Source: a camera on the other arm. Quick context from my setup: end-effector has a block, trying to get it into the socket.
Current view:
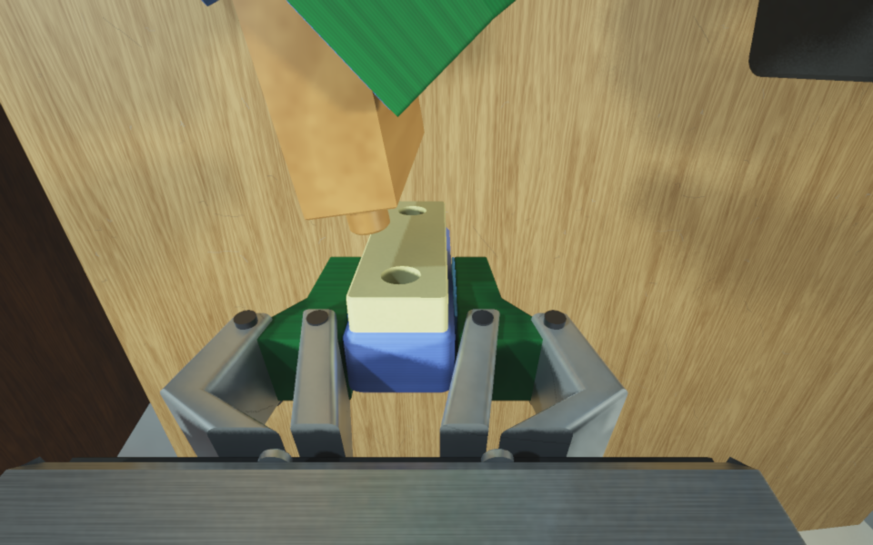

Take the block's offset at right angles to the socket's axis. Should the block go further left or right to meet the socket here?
right
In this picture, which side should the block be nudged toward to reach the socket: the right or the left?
It should be nudged toward the right.
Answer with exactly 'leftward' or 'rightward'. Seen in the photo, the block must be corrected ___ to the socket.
rightward
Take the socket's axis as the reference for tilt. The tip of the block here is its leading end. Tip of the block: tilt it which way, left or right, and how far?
9° to the left
